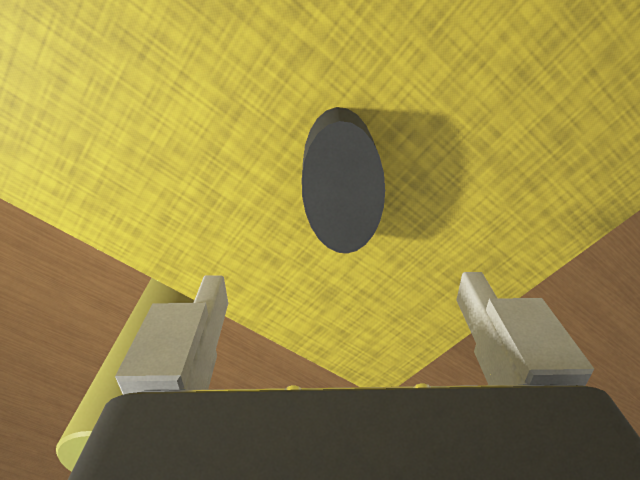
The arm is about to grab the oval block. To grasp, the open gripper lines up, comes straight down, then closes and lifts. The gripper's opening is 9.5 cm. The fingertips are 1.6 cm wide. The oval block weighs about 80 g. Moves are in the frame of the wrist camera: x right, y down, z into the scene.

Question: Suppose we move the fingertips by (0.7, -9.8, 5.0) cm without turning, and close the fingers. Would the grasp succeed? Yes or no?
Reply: No

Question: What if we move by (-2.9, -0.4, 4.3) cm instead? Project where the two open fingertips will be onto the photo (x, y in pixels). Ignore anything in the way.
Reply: (190, 271) and (374, 268)

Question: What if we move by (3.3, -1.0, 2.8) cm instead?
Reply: (309, 261) and (507, 259)

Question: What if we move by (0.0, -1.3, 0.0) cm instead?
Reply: (226, 258) and (458, 254)

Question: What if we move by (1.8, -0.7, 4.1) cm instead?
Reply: (280, 266) and (465, 263)

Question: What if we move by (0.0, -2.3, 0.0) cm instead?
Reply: (226, 233) and (458, 230)

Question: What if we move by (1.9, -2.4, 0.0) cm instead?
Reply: (273, 230) and (505, 227)

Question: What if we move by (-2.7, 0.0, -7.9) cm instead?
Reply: (4, 338) and (462, 331)

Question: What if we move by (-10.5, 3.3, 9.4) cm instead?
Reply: (98, 323) and (246, 320)
